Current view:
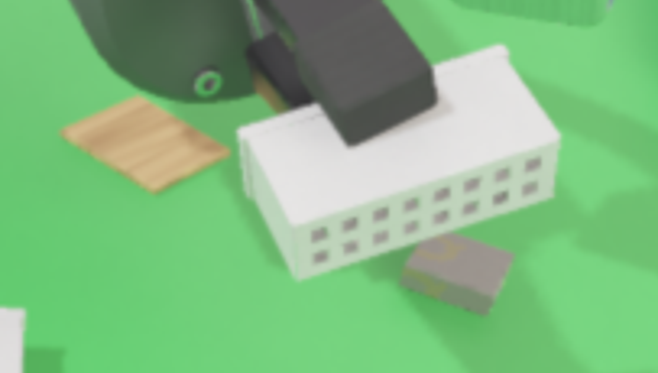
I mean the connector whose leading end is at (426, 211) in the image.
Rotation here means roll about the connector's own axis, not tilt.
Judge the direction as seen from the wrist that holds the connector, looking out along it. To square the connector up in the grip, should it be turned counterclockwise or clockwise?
Clockwise

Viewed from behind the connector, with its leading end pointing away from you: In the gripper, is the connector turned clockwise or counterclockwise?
Counterclockwise
